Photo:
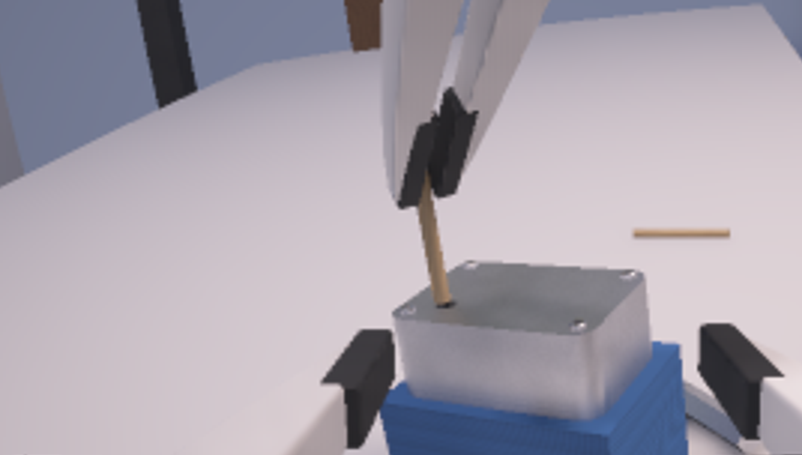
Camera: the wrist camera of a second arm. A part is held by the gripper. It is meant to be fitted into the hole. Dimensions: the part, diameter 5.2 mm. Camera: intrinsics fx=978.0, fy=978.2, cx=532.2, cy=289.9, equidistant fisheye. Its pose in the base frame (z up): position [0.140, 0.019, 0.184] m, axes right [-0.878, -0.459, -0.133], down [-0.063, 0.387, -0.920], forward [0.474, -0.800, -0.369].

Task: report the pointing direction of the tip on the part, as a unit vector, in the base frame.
[0.00, 0.00, -1.00]
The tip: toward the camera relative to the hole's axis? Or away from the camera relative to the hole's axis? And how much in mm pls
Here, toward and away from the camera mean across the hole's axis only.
Can't tell exactly from this view: somewhere between 6.0 mm toward and 5.0 mm away. I'd look again from closer, or from another side.
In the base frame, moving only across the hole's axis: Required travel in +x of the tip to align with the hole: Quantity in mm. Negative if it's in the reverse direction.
-0.6
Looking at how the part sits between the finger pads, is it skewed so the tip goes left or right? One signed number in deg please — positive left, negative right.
0.0
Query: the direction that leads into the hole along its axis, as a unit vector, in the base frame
[0.00, 0.00, -1.00]
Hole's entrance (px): (446,304)
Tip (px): (442,300)
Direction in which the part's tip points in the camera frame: [0.13, 0.92, 0.37]
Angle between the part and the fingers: 41.8°
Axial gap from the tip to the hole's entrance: 1.7 mm
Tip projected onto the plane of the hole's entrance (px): (443,305)
